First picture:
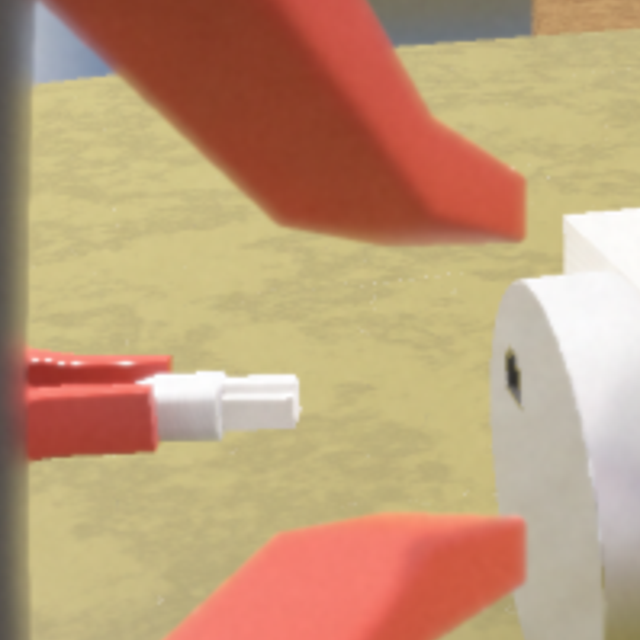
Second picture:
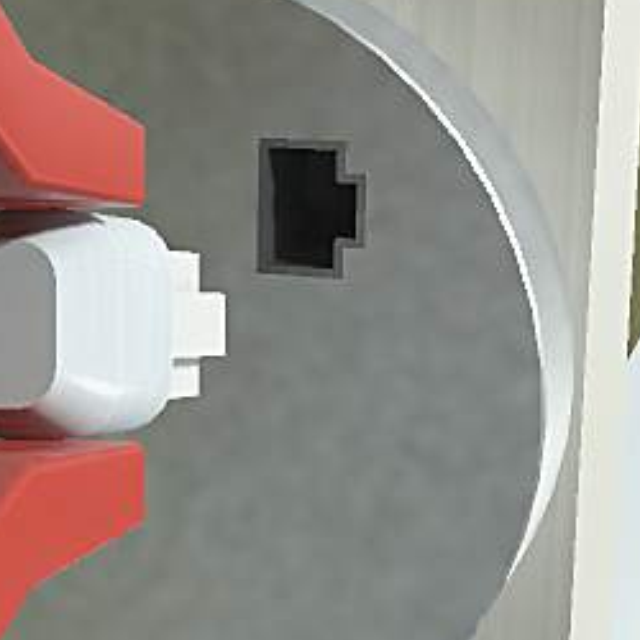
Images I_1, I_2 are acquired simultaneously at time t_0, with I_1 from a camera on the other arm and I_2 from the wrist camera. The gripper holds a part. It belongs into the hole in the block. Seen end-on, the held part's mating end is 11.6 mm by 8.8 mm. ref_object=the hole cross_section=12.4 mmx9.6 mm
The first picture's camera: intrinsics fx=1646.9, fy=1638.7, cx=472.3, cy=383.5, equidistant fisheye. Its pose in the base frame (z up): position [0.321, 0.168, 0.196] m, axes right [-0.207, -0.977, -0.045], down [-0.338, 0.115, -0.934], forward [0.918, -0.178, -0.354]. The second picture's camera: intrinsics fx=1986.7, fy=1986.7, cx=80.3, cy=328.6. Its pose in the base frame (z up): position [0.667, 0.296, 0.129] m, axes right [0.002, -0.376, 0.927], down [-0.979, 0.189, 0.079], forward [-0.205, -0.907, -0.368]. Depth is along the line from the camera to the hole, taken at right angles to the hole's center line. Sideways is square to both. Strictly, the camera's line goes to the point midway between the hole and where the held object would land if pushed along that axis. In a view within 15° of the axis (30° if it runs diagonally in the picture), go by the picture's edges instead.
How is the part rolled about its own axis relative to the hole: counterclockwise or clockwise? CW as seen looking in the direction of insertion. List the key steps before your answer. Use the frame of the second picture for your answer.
Across its leading end, its midline runs from (161, 394) to (161, 254)
Matched to the hole, that would run from (156, 394) to (166, 254)
So it's rolled about 4° counterclockwise
Answer: Counterclockwise

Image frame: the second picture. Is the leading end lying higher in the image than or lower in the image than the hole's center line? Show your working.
Leading end at (161, 324), hole at (300, 208)
Gap along the axis ≈ 46.1 mm
Pushed straight in, it lands at (312, 241)
Its miss has a component of 34.8 px down in the image
Scale that way ≈ 9.65 px/mm
Offset = 34.8 / 9.65 = 3.6 mm
Answer: Lower

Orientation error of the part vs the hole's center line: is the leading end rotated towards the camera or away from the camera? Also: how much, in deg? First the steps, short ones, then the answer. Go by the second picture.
Leading end at (161, 324)
30 mm back along its center line: (25, 324)
If it were straight, that would be at (13, 405)
The difference has a component of 44.4 px towards the camera
At about 12.98 px/mm, that's 44.4 / 12.98 = 3.4 mm
Its back end leans asin(3.4 / 30) = 7° that way, so its leading end points away from the camera
Answer: Away, 7°

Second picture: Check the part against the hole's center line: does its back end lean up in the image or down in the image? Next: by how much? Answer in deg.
Up, 9°
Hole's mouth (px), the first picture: (513, 379)
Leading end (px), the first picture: (297, 404)
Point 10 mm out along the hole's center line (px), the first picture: (467, 384)
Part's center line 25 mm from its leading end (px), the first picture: (176, 407)
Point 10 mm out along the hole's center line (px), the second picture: (273, 221)
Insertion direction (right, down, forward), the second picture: [0.38, -0.19, 0.91]
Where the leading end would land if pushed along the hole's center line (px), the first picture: (517, 378)
